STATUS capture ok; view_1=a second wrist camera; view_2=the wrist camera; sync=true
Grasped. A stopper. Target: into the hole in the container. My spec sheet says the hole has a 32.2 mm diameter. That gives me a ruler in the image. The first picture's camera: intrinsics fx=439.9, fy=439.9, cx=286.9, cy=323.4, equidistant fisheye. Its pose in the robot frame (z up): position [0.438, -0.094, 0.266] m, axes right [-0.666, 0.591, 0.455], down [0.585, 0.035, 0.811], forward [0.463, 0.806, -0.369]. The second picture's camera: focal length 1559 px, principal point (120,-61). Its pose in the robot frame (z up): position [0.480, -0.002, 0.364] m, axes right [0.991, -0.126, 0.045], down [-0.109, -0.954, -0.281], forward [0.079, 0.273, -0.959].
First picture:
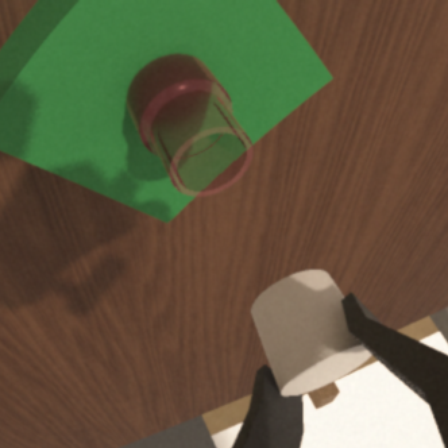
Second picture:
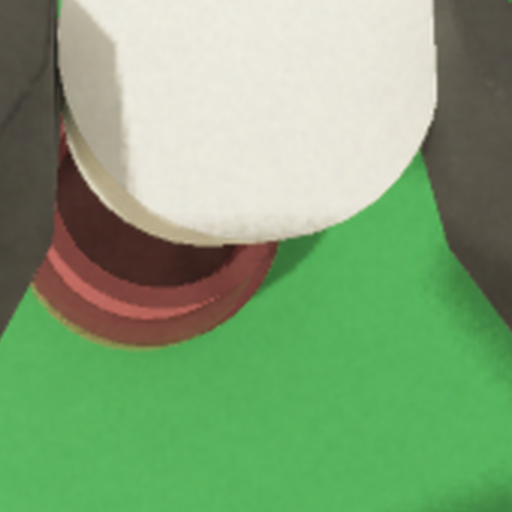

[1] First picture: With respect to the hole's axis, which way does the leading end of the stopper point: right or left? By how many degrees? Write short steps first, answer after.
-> Leading end at (291,296)
20 mm back along its center line: (317,347)
If it were straight, that would be at (319,345)
The difference has a component of 3.1 px left
At about 3.13 px/mm, that's 3.1 / 3.13 = 1.0 mm
Its tail end leans asin(1.0 / 20) = 3° that way, so its leading end points right
Final answer: right, 3 degrees
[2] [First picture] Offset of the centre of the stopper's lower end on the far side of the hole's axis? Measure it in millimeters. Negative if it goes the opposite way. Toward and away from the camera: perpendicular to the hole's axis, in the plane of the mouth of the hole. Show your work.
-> Leading end at (291,296), hole at (212,163)
Gap along the axis ≈ 73.6 mm
Pushed straight in, it lands at (210,159)
Its miss has a component of 3.9 px to the near side
Scale that way ≈ 1.63 px/mm
Offset = 3.9 / 1.63 = 2.4 mm
Final answer: -2.4
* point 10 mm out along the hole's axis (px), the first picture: (221,177)
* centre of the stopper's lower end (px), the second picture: (202,103)
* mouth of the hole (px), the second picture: (161,177)
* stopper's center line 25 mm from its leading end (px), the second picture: (243,53)
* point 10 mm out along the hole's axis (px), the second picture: (166,168)
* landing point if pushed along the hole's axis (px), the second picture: (154,192)
